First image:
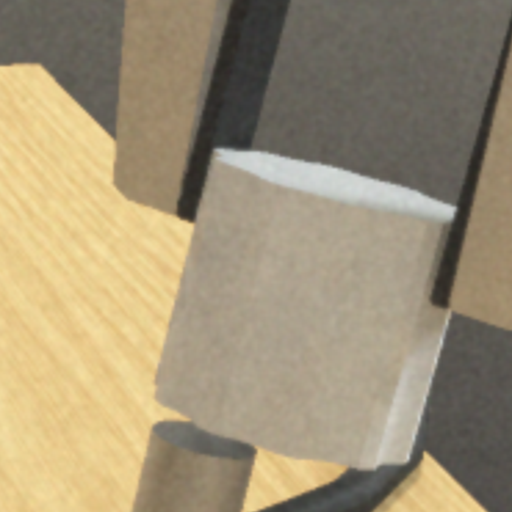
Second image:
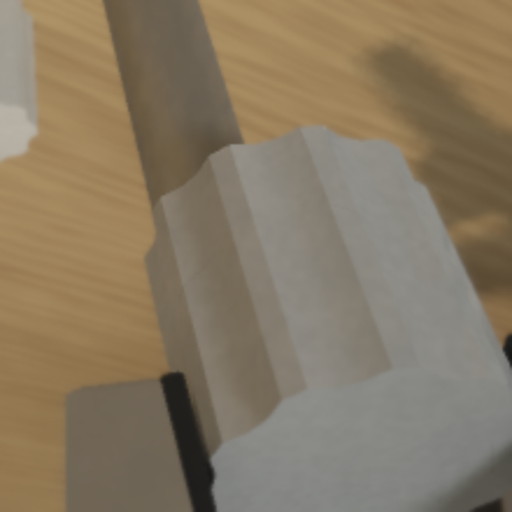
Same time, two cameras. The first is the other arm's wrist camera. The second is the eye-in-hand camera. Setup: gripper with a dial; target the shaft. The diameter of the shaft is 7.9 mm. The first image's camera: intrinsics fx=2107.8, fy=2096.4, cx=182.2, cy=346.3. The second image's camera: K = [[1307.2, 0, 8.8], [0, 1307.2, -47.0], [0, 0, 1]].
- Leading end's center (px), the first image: (279, 421)
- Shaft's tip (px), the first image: (204, 439)
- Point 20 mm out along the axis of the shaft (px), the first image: (270, 175)
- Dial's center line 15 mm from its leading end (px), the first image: (333, 224)
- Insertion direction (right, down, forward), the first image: [-0.23, 0.94, 0.24]
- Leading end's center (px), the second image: (284, 229)
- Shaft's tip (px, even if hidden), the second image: (215, 236)
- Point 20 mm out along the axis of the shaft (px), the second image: (290, 507)
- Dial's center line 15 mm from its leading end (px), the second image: (352, 426)
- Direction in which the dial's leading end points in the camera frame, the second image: [-0.10, -0.60, 0.79]
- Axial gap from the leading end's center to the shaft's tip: 2.4 mm
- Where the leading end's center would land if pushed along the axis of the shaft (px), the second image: (275, 202)
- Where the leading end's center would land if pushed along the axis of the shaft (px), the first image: (271, 451)
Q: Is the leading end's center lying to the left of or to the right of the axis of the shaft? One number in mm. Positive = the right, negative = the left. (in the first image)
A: 5.0
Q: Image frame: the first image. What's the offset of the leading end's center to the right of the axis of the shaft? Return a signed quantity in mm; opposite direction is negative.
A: 5.0
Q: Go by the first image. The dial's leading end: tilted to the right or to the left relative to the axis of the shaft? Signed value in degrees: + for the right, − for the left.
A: -1
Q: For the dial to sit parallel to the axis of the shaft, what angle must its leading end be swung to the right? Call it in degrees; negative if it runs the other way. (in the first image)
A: 1
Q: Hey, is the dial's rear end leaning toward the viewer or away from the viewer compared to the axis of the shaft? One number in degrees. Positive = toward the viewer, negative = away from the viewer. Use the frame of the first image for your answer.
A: -2
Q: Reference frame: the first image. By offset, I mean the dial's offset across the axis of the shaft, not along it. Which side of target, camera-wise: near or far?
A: Far.
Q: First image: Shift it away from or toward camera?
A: Toward
